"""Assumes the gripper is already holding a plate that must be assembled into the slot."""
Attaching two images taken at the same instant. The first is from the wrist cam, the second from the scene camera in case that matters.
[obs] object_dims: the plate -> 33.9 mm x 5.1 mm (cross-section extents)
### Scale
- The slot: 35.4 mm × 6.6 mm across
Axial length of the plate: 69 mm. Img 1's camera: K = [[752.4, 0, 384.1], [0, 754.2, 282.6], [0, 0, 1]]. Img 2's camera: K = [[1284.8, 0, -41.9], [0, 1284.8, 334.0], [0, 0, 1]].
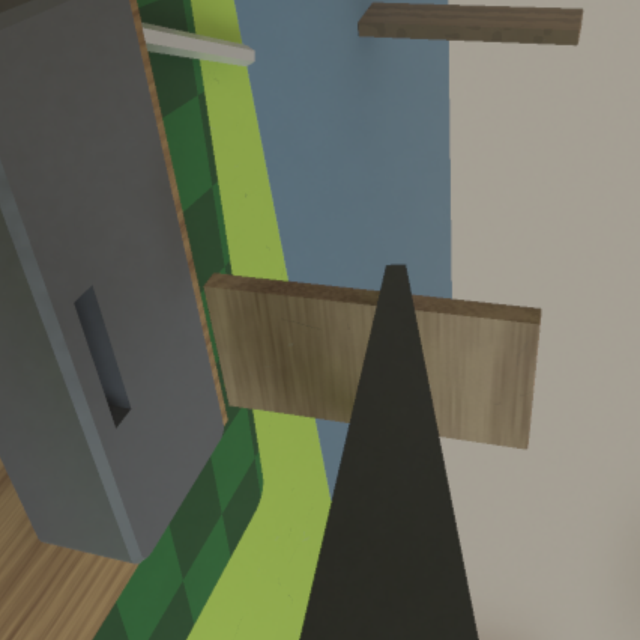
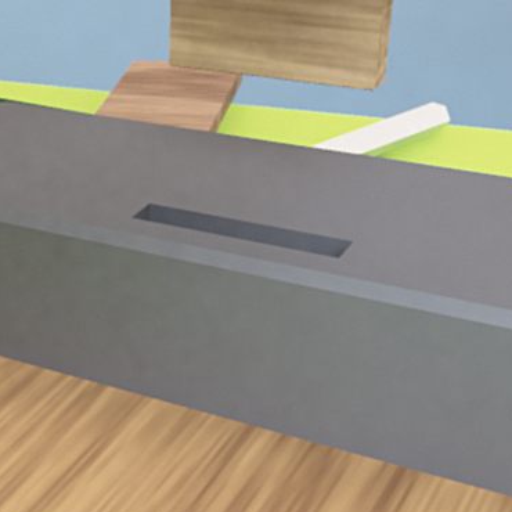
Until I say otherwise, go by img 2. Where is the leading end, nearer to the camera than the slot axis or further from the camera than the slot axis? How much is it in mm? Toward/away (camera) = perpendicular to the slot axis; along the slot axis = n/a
11 mm further
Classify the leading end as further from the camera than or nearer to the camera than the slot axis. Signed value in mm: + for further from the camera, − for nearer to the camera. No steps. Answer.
11
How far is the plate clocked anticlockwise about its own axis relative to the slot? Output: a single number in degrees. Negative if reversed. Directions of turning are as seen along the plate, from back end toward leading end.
0
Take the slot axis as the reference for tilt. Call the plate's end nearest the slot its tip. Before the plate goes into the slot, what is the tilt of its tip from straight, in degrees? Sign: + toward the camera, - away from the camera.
+2°
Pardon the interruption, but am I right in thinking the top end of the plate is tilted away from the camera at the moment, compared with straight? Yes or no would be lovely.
Yes
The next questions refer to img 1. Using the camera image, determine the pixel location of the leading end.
(221, 342)
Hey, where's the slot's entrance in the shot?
(104, 360)
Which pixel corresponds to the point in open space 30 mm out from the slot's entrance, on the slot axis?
(230, 380)
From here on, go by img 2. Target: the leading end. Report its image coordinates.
(273, 73)
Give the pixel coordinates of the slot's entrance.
(238, 229)
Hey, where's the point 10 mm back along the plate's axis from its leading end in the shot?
(277, 10)
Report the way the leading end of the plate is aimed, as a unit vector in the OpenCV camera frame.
[0.05, 0.88, 0.46]
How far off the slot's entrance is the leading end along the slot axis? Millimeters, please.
22 mm
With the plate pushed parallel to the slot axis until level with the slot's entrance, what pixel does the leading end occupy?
(267, 203)
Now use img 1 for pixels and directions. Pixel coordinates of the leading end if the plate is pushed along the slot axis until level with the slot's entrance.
(132, 328)
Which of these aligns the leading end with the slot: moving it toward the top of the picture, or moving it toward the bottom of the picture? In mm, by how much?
8 mm down
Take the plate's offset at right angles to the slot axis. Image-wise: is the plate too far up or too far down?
Too far up
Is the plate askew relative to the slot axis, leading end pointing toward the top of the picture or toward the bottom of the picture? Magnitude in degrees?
1 degree down
